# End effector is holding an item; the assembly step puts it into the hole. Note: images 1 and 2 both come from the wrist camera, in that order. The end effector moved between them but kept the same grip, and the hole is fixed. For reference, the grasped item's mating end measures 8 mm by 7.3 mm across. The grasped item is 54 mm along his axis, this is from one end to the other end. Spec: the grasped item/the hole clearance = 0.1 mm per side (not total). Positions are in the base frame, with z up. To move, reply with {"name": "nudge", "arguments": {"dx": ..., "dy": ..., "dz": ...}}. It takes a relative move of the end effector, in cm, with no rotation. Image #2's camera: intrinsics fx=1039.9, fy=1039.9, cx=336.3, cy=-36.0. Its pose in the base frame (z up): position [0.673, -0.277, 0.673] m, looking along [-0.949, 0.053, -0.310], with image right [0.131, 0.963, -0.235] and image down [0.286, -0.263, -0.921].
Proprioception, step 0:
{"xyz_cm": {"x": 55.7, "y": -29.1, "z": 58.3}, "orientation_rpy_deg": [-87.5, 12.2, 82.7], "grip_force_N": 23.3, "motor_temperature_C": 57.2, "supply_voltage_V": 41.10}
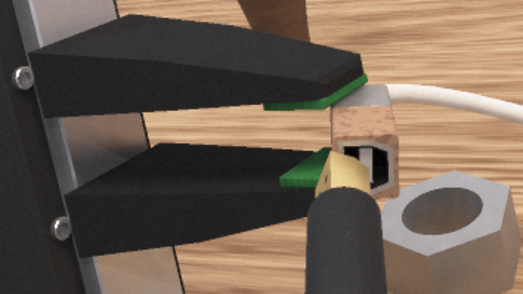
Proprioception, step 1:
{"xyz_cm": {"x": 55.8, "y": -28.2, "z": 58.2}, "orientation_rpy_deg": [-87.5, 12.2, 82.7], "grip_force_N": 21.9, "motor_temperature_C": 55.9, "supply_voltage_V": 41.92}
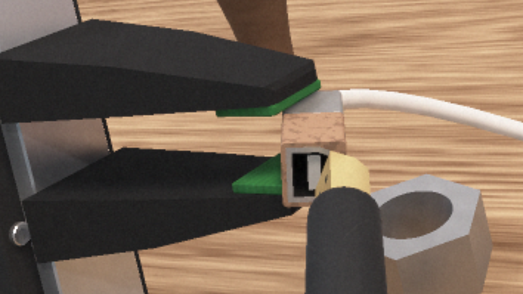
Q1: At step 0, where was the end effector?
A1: {"x": 55.7, "y": -29.1, "z": 58.3}
